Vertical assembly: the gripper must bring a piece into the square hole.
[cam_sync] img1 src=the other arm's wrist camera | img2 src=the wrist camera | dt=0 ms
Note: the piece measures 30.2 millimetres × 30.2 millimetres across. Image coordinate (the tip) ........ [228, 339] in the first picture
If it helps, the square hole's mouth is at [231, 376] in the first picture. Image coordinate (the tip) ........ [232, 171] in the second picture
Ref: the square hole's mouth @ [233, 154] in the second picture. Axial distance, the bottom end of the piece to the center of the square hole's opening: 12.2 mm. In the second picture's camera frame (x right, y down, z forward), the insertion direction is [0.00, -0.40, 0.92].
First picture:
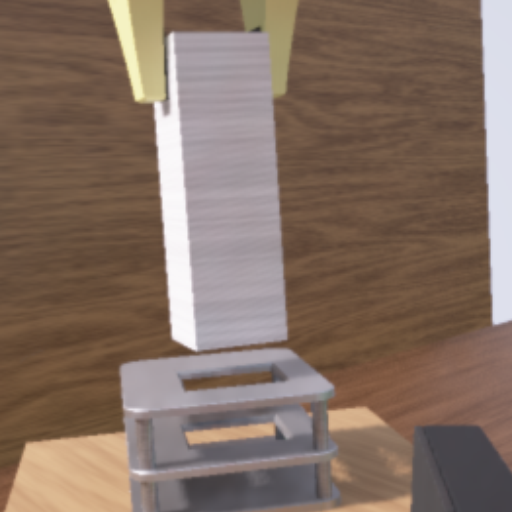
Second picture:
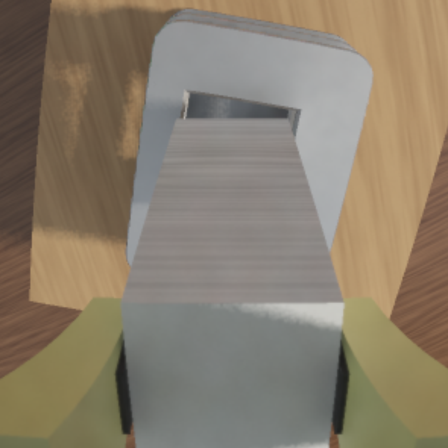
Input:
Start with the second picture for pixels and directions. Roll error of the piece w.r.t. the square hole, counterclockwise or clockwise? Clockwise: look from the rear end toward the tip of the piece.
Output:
Counterclockwise
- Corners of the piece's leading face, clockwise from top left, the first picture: [172, 338], [256, 328], [287, 339], [196, 350]
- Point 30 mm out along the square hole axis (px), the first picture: [225, 285]
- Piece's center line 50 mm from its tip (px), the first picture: [217, 185]
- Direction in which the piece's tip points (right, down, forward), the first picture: [0.06, 0.99, 0.12]
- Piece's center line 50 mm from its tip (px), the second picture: [232, 252]
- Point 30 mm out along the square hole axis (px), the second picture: [233, 191]
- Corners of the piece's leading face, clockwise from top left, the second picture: [176, 119], [288, 119], [285, 221], [179, 221]
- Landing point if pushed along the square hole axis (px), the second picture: [232, 157]
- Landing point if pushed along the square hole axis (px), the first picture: [231, 375]
